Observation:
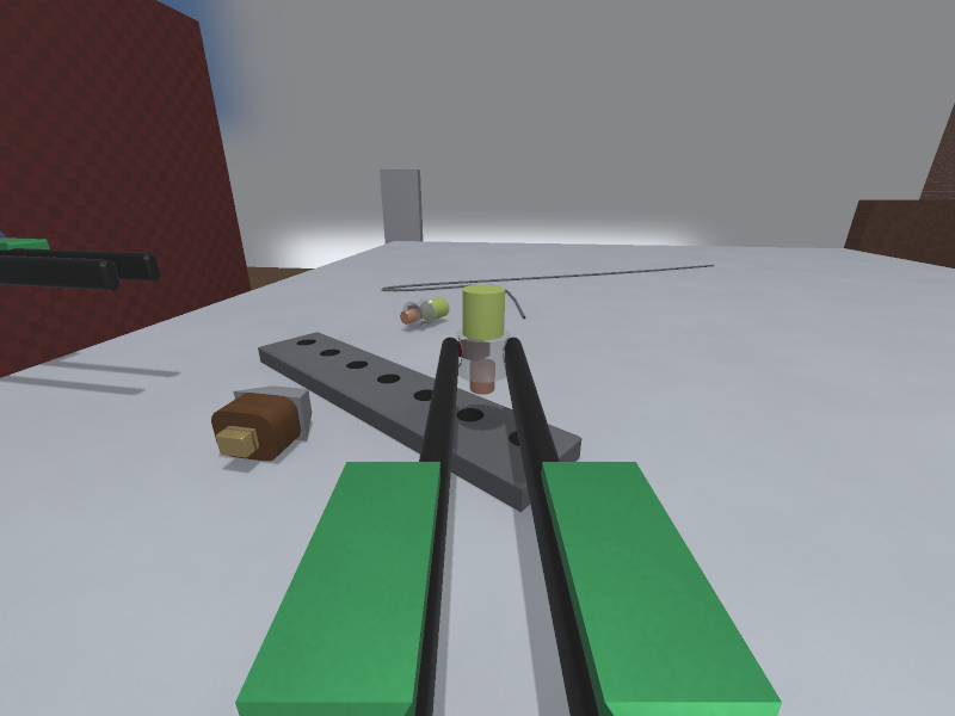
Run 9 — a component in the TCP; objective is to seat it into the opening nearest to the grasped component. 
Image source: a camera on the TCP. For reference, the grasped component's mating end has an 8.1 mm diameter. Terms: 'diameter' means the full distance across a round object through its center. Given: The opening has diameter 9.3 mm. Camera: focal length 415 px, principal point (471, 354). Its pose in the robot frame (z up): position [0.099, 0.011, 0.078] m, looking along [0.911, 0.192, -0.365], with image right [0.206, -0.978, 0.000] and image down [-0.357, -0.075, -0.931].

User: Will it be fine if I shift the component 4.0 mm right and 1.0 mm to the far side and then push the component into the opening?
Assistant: Not yet. That move goes the wrong way. Shift the component 4.0 mm left and 1.0 mm to the far side. Then push it straight in.
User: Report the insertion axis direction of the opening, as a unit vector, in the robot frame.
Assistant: [0.00, 0.00, -1.00]
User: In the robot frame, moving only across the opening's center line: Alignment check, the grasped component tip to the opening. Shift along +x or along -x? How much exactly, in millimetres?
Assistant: 0.2 mm +x
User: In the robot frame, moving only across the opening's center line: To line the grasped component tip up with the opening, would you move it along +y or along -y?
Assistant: +y
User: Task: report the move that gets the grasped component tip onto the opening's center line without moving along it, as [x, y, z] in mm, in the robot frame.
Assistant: [0.2, 4.1, 0.0]
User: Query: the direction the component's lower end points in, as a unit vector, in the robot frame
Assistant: [0.00, 0.00, -1.00]
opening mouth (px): (470, 414)
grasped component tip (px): (482, 389)
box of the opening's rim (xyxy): [456, 408, 483, 421]
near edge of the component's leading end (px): (482, 394)
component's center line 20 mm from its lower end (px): (483, 331)
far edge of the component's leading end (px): (482, 384)
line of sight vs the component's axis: 64°
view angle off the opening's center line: 60°
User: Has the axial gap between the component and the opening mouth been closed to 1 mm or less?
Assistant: no
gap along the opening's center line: 10.0 mm
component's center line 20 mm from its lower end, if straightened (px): (482, 331)
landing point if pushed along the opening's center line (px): (482, 416)
